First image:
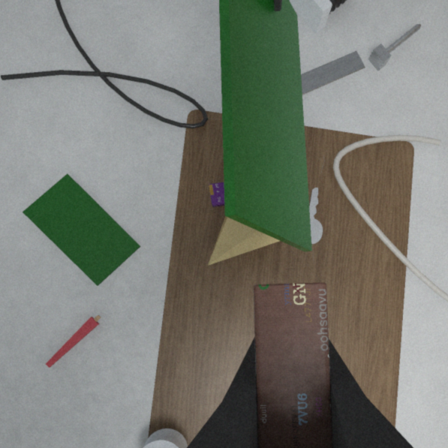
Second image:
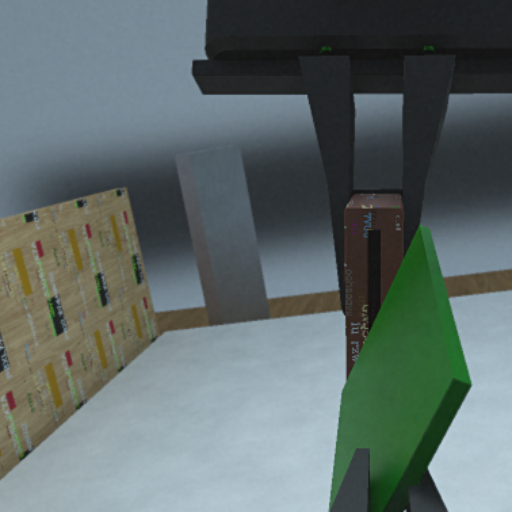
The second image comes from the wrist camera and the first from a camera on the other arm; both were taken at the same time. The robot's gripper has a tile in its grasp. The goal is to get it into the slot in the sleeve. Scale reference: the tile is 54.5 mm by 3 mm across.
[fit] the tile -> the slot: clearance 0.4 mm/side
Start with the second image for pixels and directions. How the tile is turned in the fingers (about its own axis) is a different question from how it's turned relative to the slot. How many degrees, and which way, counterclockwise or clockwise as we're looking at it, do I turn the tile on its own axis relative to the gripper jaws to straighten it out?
24 degrees counterclockwise

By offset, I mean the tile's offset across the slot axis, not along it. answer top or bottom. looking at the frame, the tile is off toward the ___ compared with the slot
top

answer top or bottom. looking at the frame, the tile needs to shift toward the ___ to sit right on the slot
bottom

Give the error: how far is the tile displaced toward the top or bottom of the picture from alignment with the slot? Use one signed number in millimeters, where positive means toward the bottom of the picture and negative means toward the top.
-6.4 mm

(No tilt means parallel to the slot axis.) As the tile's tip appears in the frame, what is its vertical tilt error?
Tip tilted up

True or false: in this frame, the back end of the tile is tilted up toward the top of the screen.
False

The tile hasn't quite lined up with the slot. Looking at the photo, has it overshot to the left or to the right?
It has overshot to the right.

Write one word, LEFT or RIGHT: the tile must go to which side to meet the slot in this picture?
LEFT

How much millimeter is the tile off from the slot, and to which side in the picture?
3.1 mm to the right

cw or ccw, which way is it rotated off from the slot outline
cw

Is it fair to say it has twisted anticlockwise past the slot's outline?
No
